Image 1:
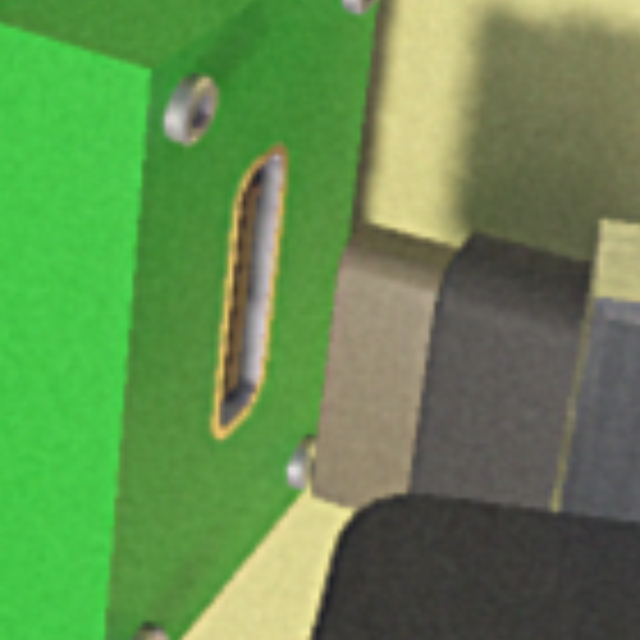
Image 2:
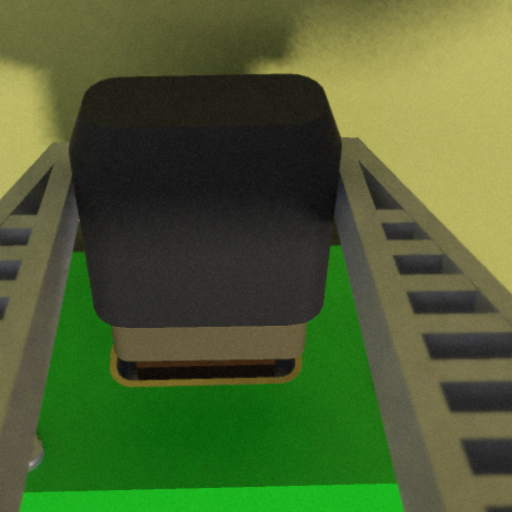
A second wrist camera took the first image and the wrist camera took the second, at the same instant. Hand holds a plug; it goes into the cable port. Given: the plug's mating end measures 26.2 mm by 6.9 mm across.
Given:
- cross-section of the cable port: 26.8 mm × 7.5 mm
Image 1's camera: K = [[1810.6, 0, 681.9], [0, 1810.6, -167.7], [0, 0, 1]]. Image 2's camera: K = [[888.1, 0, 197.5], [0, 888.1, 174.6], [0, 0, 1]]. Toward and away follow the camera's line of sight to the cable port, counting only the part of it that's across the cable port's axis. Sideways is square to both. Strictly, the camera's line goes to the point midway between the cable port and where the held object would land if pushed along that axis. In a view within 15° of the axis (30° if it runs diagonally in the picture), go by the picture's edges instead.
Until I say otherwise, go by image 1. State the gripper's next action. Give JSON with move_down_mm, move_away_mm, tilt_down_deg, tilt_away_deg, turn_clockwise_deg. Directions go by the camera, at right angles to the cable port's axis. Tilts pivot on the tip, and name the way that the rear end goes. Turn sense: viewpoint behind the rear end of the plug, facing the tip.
{"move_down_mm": -3.1, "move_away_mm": 3.2, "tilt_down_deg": 2, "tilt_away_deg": -3, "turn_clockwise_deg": -1}

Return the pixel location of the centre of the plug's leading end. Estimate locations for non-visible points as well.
[339, 360]

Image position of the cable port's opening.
[250, 293]

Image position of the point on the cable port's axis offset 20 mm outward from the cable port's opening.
[450, 359]

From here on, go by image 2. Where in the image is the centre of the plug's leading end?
[209, 340]

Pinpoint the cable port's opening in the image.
[205, 357]

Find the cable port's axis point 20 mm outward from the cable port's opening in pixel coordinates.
[203, 277]

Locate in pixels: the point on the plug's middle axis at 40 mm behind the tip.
[204, 116]

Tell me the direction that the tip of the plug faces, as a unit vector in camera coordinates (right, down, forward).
[0.02, 0.73, 0.68]

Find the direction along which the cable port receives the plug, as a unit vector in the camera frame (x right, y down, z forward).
[0.02, 0.69, 0.73]

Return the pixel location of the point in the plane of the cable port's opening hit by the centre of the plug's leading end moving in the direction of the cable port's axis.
[210, 382]

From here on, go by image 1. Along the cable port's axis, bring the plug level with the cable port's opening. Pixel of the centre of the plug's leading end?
[224, 322]

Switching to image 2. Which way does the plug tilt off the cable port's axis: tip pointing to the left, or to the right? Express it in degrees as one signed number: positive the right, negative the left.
0.1

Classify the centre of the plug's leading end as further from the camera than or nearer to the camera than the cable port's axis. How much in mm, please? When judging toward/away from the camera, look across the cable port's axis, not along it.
nearer, 4.4 mm

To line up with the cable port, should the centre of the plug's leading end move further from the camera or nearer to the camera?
further
